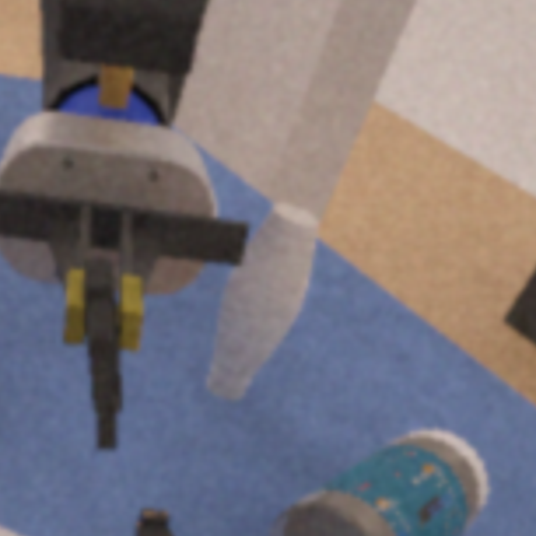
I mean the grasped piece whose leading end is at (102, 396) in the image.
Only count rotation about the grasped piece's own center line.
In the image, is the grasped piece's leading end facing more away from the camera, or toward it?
toward
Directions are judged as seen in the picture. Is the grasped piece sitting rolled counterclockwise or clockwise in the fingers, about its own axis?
counterclockwise
